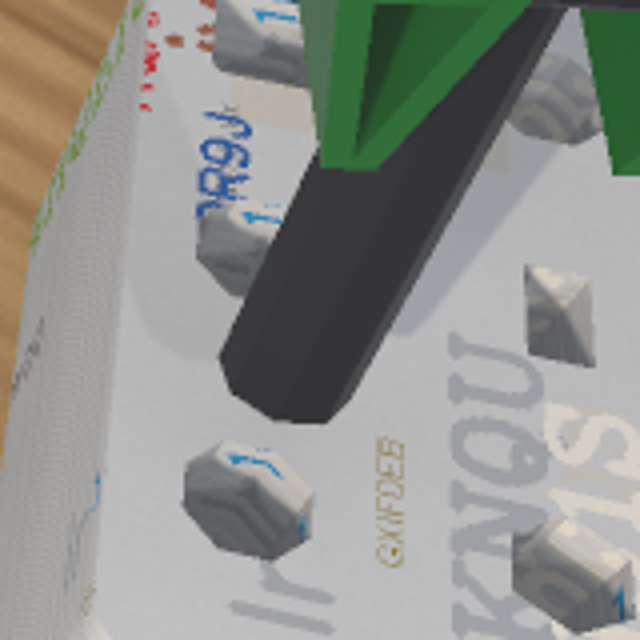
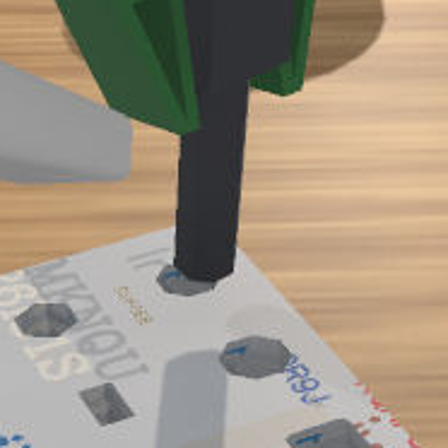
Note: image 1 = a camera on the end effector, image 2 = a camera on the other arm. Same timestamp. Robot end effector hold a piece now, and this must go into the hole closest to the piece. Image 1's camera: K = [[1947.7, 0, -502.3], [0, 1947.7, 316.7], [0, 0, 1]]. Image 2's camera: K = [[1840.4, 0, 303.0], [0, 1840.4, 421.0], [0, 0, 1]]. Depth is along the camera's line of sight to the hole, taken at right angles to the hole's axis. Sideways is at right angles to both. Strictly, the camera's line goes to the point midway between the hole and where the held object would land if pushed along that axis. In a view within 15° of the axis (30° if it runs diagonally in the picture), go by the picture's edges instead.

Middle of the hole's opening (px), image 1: (248, 500)
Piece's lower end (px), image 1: (283, 378)
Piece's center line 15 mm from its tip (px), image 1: (355, 238)
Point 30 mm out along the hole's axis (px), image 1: (404, 289)
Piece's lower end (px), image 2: (204, 261)
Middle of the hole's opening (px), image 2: (188, 278)
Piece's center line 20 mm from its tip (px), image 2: (211, 165)
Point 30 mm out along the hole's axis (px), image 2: (177, 116)
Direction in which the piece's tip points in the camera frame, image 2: [-0.09, 0.66, 0.75]
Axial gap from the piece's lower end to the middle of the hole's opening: 7.3 mm
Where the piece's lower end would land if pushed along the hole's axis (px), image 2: (207, 299)
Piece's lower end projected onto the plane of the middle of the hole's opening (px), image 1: (251, 425)
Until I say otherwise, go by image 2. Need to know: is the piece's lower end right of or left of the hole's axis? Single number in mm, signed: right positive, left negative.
+2.8
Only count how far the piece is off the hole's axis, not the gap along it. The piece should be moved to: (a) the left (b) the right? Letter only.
a
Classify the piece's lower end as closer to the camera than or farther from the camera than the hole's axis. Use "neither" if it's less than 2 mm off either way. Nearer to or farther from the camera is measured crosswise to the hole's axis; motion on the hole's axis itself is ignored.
Closer
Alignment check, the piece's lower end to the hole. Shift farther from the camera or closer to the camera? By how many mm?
6.5 mm farther
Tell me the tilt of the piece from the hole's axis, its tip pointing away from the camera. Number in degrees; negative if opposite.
+11
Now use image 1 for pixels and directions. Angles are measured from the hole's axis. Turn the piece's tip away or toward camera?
away
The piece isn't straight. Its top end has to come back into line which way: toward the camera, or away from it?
toward
